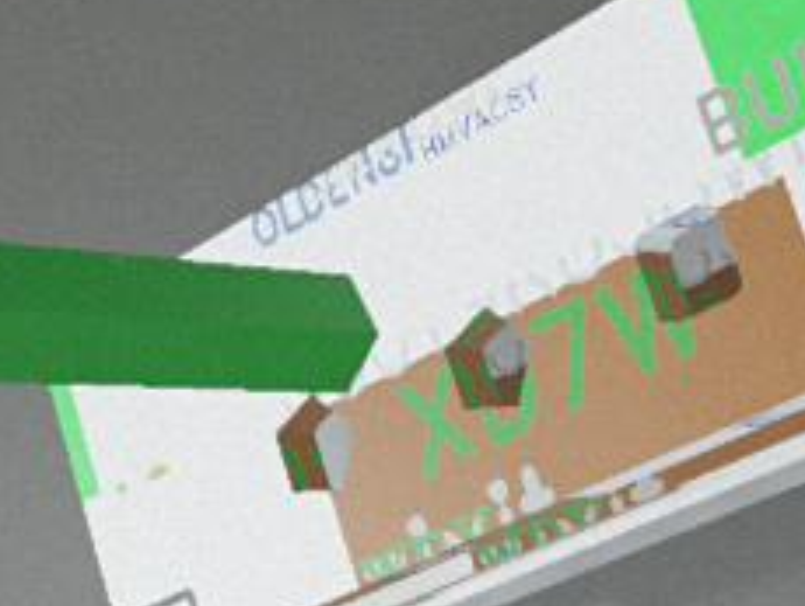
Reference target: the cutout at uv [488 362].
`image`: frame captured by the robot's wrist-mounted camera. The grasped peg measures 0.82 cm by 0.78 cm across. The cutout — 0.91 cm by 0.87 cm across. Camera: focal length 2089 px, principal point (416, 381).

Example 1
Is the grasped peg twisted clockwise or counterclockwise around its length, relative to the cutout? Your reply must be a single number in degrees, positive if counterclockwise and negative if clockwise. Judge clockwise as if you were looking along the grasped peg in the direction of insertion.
-22
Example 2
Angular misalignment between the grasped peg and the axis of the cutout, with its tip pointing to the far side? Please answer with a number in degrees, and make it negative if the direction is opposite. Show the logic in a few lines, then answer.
Tip at (336, 334)
20 mm back along its center line: (102, 320)
If it were straight, that would be at (129, 330)
The difference has a component of 29.0 px to the far side
At about 11.6 px/mm, that's 29.0 / 11.6 = 2.5 mm
Its back end leans asin(2.5 / 20) = 7° that way, so its tip points to the near side
So: -7
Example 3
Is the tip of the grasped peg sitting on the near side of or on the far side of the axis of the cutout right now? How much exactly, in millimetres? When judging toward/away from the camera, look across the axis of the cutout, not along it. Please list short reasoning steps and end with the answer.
Tip at (336, 334), cutout at (488, 362)
Gap along the axis ≈ 32.7 mm
Pushed straight in, it lands at (590, 339)
Its miss has a component of 102.1 px to the near side
Scale that way ≈ 10.1 px/mm
Offset = 102.1 / 10.1 = 10.1 mm
So: Near side, 10.1 mm
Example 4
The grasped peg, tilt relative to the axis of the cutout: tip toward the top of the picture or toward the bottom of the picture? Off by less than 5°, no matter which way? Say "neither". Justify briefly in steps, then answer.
Tip at (336, 334)
20 mm back along its center line: (102, 320)
If it were straight, that would be at (129, 330)
The difference has a component of 10.6 px toward the top of the picture
At about 16.3 px/mm, that's 10.6 / 16.3 = 0.7 mm
Its back end leans asin(0.7 / 20) = 2° that way, so its tip points toward the bottom of the picture
So: neither
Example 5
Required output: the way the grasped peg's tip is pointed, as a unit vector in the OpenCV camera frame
[0.70, 0.03, 0.72]
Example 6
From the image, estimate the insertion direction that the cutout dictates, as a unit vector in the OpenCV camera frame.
[0.60, -0.01, 0.80]
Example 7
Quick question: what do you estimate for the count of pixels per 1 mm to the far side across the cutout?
9.7
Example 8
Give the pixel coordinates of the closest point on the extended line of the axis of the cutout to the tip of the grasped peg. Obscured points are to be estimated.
(226, 361)
